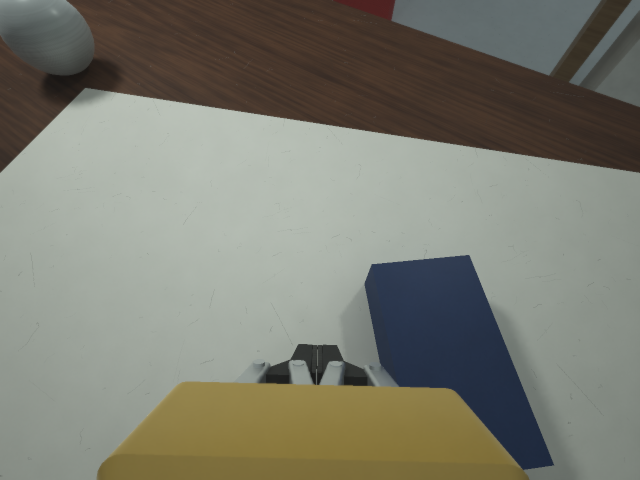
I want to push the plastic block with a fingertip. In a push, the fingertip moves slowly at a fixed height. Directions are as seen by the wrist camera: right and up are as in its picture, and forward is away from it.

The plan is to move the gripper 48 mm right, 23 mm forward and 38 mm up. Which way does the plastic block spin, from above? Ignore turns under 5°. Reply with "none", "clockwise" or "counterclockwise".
clockwise

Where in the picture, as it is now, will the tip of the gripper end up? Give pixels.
(404, 280)
